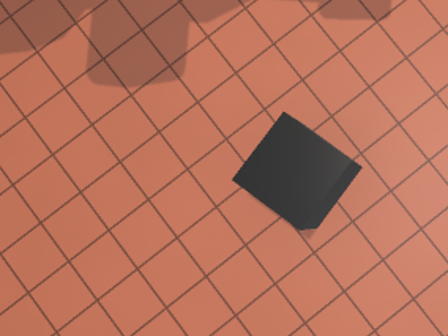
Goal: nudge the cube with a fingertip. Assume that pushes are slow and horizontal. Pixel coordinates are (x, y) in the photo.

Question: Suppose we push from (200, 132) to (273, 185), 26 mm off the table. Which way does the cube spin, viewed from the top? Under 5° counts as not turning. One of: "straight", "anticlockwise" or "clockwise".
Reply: anticlockwise
